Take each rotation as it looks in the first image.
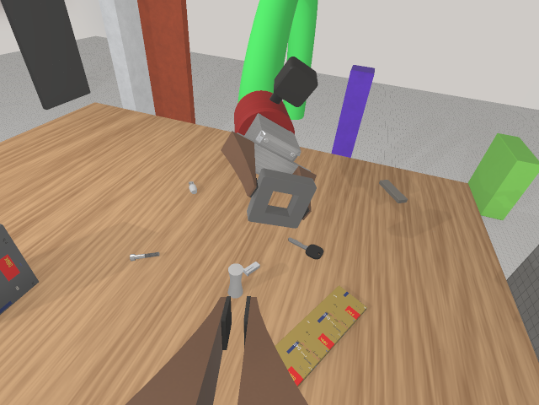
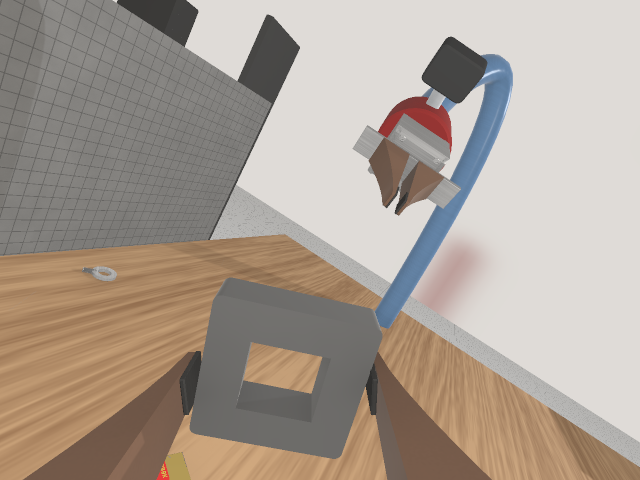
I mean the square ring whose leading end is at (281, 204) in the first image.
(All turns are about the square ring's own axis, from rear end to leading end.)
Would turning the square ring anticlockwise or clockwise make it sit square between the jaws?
Clockwise
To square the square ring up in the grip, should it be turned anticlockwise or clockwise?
Clockwise
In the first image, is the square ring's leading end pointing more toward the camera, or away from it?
Toward
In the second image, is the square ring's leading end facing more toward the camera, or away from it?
Away
